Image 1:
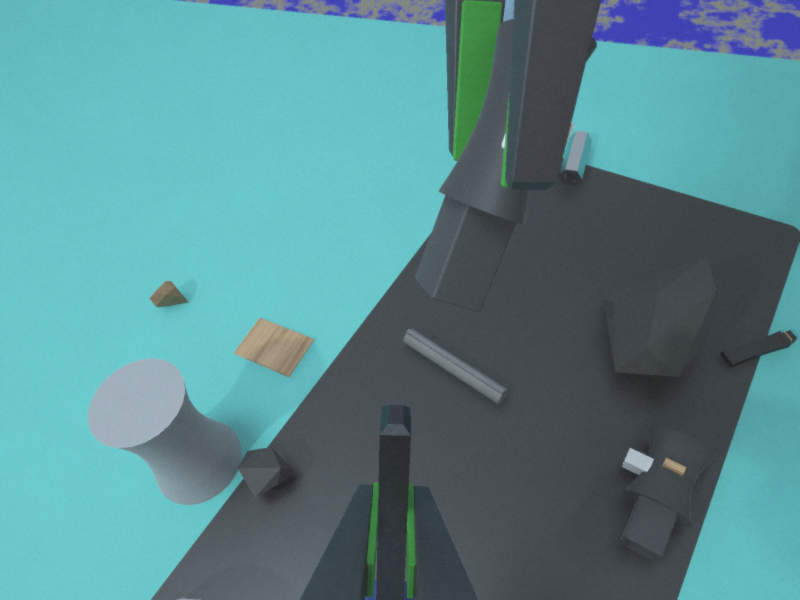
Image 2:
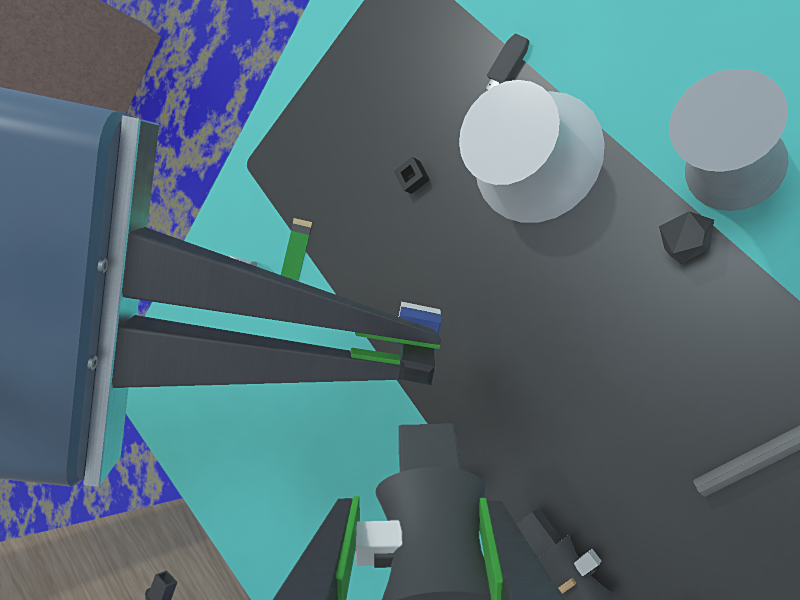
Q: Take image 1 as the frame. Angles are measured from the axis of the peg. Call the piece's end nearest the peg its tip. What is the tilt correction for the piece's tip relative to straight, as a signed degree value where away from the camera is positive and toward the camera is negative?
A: +8°
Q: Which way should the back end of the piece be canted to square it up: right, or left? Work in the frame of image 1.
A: It should be canted left.
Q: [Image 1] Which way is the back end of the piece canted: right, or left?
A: It's canted right.
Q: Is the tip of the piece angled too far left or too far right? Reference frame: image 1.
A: Too far left
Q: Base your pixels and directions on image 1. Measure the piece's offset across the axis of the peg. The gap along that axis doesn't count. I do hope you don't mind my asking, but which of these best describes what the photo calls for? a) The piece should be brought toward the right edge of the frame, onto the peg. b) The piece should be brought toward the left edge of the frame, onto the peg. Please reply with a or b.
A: b
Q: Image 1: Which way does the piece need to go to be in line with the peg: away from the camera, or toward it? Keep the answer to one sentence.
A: It needs to go toward the camera.
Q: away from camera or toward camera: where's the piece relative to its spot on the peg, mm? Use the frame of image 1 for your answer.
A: away from camera, 5.7 mm
